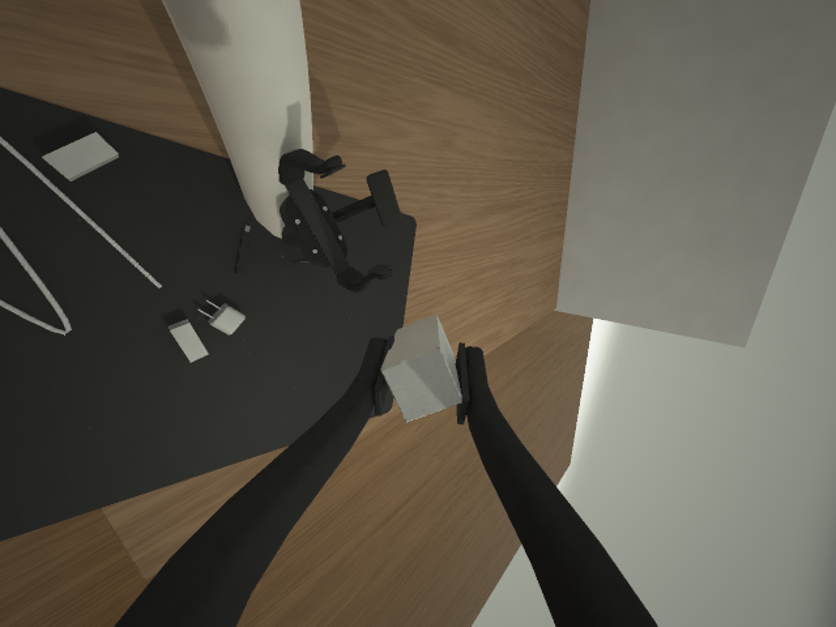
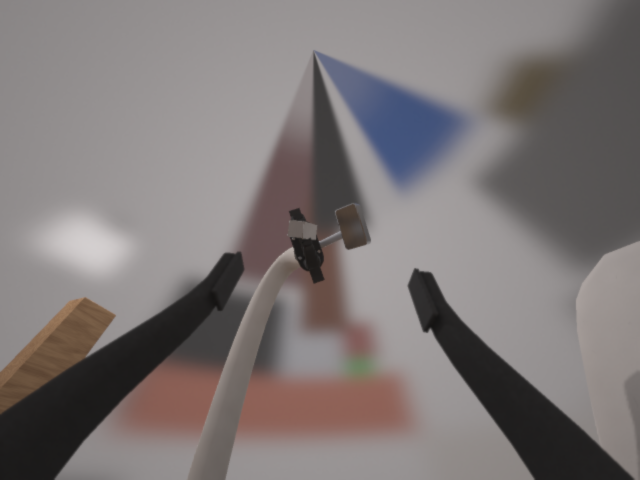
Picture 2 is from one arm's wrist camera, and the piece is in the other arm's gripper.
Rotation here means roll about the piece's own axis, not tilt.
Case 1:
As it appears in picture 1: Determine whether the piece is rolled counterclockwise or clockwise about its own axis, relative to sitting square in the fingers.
counterclockwise
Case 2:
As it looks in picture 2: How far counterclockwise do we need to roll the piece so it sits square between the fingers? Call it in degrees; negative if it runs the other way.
28
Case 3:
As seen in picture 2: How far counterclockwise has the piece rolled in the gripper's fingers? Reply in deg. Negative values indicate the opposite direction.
-28
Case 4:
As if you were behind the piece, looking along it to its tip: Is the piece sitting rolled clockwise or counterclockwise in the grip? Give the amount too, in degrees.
counterclockwise, 28 degrees
